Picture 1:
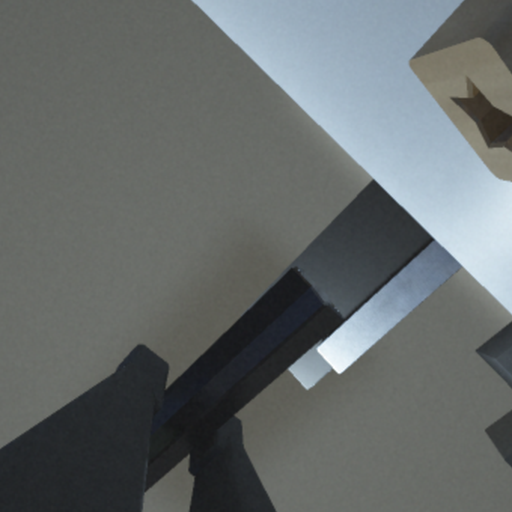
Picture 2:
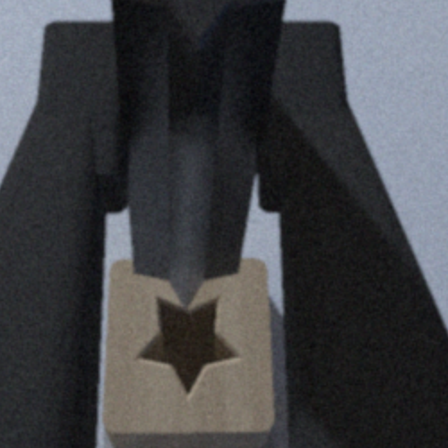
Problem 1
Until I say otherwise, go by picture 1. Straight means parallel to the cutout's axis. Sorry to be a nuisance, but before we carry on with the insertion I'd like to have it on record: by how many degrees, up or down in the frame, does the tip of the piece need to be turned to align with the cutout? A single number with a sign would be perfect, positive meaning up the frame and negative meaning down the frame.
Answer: +2°

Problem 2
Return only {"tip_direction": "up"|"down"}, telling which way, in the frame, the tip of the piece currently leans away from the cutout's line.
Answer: {"tip_direction": "down"}

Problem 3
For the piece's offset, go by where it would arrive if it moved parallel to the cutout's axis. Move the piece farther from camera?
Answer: No
